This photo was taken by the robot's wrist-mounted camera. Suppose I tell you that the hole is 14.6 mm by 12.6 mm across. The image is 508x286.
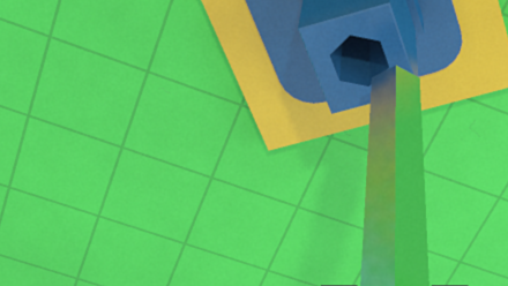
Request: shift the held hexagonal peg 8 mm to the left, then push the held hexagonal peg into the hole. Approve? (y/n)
No. Tilt the held hexagonal peg's back end 2° further from the camera, pivoting on its leading end. Turn it 17° anticlockwise, as seen from its back end. Then make that move, and push it straight in.
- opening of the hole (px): (359,61)
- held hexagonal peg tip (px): (395,90)
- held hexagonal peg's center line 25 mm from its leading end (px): (395,146)
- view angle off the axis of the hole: 28°
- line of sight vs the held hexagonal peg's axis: 27°
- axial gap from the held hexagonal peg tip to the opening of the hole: 13 mm
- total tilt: 3°
